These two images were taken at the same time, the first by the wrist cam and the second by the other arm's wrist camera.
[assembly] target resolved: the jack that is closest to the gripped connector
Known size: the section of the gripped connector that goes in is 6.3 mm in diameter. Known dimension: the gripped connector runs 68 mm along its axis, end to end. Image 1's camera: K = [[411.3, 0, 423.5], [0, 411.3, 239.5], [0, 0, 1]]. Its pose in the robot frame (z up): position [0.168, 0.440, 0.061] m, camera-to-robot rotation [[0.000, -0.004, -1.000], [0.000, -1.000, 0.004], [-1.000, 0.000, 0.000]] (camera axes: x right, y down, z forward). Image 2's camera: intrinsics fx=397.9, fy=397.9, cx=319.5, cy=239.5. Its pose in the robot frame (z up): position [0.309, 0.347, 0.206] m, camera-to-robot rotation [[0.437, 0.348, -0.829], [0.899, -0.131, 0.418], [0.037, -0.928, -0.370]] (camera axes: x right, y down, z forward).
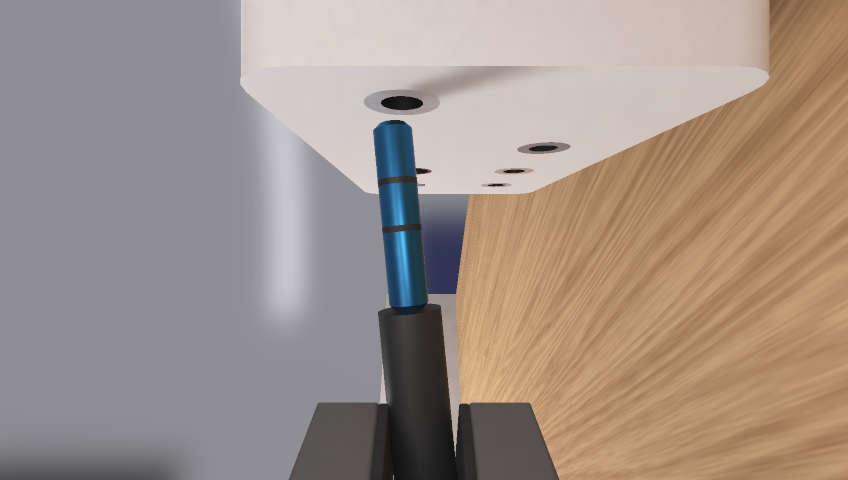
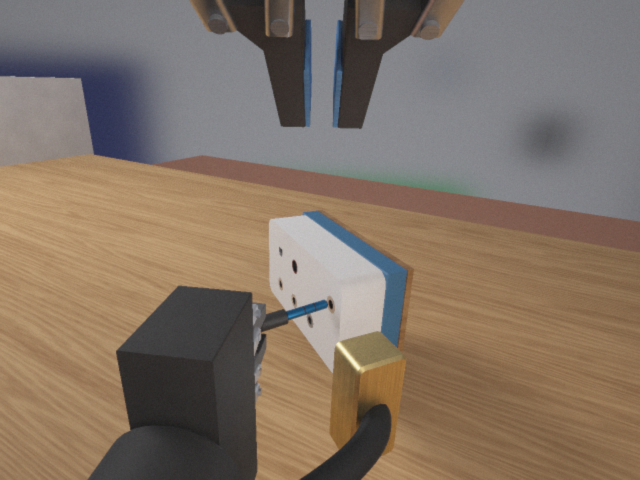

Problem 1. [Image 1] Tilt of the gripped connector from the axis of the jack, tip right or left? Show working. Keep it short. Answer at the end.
Tip at [392, 124]
50 mm back along its center line: [421, 432]
If it were straight, that would be at [391, 434]
The difference has a component of 29.3 px right
At about 6.21 px/mm, that's 29.3 / 6.21 = 4.7 mm
Its rear end leans asin(4.7 / 50) = 5° that way, so its tip points left
Final answer: left
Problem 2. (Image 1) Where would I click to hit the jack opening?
[402, 103]
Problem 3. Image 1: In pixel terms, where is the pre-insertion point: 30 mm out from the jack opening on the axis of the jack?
[402, 288]
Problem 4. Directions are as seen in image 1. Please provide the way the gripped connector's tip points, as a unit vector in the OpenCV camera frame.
[-0.09, -1.00, 0.00]
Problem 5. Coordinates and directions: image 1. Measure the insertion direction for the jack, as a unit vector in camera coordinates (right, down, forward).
[0.00, -1.00, 0.00]
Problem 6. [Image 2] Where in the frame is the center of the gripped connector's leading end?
[326, 303]
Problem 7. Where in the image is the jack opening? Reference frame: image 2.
[330, 304]
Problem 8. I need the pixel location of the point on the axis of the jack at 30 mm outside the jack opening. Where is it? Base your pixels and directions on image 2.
[290, 313]
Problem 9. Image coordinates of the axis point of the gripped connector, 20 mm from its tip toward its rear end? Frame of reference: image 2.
[299, 311]
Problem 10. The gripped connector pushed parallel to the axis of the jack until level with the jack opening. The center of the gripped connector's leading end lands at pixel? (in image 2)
[330, 302]
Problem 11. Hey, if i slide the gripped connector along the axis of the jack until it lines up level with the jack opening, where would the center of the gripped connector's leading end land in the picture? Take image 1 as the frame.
[392, 103]
